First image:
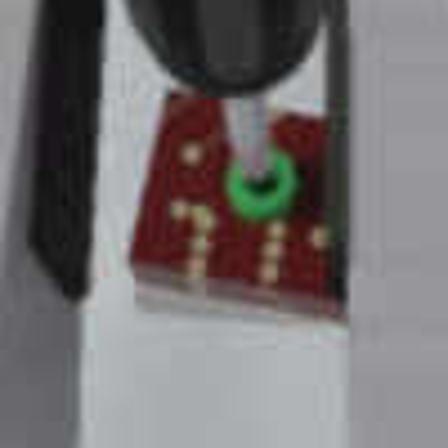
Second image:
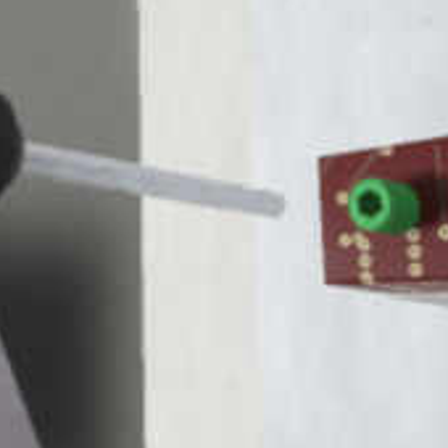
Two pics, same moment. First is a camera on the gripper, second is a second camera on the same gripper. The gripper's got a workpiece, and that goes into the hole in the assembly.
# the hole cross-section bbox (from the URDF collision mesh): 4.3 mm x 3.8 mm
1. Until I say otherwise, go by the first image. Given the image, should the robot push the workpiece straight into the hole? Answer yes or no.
No. Turn the workpiece 11 degrees clockwise, as seen from its rear end. Shift the workpiece 2.7 mm toward the top of the picture. Then guide it straight in.
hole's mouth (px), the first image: (262, 178)
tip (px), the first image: (254, 163)
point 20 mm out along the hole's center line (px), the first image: (257, 131)
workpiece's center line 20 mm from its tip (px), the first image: (246, 106)
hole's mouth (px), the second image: (369, 203)
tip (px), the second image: (277, 205)
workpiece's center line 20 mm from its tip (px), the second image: (159, 183)
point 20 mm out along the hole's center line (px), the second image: (265, 183)
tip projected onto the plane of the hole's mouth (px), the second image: (372, 223)
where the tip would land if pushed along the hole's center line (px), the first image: (259, 204)

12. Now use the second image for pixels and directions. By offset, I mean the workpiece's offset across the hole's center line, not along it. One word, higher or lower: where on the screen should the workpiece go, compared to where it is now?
higher

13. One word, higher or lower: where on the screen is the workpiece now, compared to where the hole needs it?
lower

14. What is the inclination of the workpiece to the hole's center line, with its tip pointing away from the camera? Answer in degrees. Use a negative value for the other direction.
-1
